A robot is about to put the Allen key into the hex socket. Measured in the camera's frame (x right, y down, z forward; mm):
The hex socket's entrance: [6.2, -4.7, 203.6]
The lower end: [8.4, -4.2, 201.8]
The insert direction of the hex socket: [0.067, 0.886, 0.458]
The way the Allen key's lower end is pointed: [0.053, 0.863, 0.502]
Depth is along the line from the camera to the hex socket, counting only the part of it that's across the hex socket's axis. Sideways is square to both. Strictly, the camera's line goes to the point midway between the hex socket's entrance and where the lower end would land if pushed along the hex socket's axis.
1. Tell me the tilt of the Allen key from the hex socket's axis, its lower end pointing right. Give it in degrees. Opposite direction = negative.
-1
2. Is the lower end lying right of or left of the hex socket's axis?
Right
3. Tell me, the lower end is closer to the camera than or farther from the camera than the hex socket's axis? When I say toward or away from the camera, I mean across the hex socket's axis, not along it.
Closer
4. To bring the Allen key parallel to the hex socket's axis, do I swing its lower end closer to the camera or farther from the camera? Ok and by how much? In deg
3° closer
